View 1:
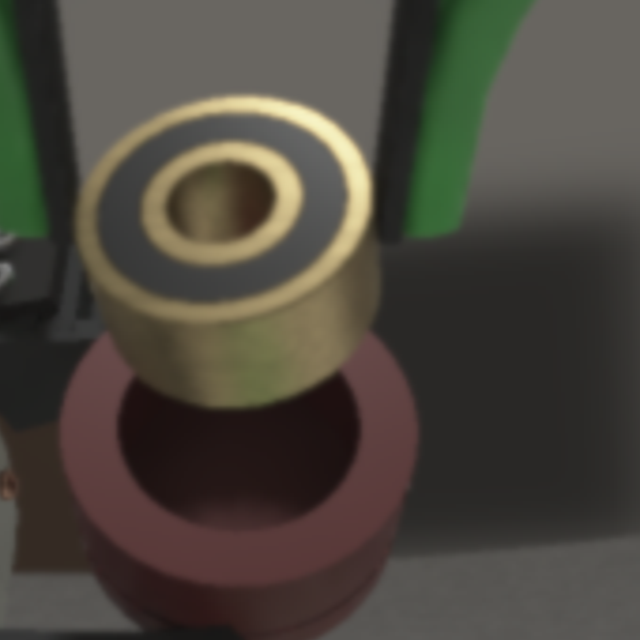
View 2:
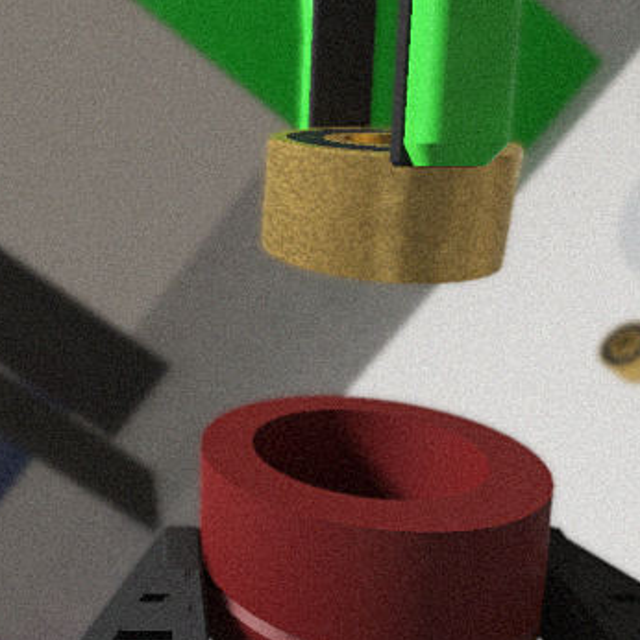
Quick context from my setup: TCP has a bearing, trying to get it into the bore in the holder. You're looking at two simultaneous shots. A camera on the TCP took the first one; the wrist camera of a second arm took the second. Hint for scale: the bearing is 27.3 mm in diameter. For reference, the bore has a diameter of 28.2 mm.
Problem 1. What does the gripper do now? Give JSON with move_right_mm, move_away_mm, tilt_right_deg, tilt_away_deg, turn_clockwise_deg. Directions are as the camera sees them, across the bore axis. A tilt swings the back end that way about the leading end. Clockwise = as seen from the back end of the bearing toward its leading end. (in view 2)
{"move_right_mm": -0.1, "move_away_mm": 0.0, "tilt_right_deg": -3, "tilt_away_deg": 8, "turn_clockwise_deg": 0}
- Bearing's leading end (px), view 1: (240, 288)
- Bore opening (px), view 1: (239, 422)
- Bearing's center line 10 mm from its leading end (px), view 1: (225, 222)
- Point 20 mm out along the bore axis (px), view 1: (240, 319)
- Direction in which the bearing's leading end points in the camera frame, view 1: [0.15, 0.67, 0.73]
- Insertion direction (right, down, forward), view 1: [0.00, 0.68, 0.73]
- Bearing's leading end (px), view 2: (377, 248)
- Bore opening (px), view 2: (365, 447)
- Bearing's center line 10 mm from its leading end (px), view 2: (386, 165)
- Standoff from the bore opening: 25 mm
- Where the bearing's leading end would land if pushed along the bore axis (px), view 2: (366, 447)
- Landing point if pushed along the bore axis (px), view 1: (238, 423)
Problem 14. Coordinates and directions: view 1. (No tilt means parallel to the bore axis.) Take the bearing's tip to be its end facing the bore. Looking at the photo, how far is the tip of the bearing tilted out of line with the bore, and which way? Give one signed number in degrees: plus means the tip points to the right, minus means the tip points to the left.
9°
